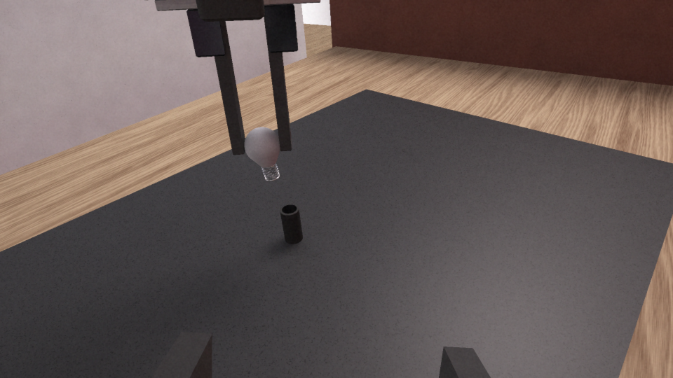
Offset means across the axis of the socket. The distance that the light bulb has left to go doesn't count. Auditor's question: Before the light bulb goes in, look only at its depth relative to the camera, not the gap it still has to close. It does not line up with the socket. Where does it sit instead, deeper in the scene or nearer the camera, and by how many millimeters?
Nearer the camera, 6.4 mm
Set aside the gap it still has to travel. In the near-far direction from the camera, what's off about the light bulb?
It's too near the camera.
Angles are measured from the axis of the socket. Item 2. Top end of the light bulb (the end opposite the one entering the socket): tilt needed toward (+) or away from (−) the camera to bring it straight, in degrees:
7°
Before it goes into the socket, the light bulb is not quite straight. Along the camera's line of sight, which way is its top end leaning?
Away from the camera
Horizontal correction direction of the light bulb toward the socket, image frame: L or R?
R
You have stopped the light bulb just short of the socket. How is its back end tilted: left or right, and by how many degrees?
Left, 6°
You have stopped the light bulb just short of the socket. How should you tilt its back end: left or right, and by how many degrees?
Right, 6°
